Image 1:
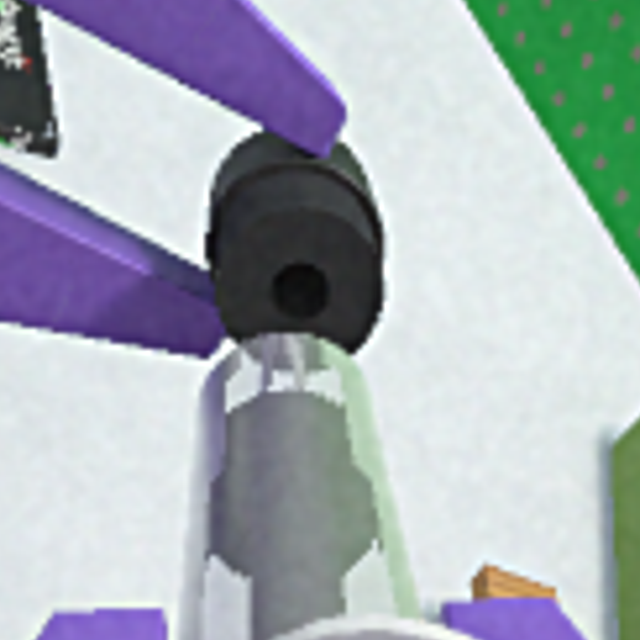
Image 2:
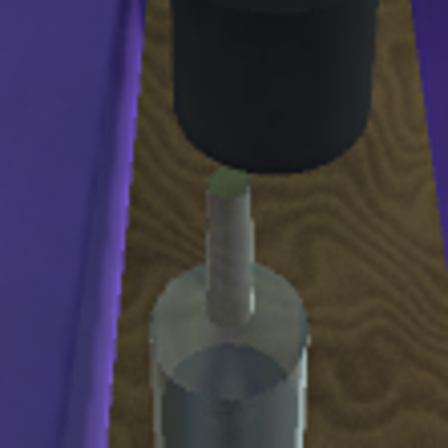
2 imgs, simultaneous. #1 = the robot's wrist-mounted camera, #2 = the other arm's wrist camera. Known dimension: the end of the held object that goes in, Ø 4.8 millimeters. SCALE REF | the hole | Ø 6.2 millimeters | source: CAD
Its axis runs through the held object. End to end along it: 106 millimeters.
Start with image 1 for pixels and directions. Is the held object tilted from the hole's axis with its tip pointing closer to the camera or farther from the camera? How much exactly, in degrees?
0°
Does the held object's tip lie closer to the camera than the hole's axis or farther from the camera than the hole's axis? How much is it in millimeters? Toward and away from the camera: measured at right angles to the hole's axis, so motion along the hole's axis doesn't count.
Farther, 2.9 mm
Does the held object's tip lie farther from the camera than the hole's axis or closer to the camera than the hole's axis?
Farther
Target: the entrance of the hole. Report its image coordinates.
(300, 292)
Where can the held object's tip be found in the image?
(281, 351)
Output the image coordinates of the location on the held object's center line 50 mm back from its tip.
(295, 563)
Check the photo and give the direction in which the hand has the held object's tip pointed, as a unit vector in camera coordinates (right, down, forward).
[0.00, -0.37, 0.93]
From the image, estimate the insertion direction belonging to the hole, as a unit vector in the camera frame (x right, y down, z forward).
[0.00, -0.37, 0.93]
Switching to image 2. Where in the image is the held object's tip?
(229, 182)
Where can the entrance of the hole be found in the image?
(272, 98)
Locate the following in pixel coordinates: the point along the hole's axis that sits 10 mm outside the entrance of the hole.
(270, 177)
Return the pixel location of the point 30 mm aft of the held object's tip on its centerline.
(229, 386)
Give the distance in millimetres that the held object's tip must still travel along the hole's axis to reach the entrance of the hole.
10.3 mm
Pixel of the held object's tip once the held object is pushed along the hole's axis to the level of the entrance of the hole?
(229, 100)
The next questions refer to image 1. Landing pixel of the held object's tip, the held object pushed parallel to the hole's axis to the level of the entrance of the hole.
(279, 322)
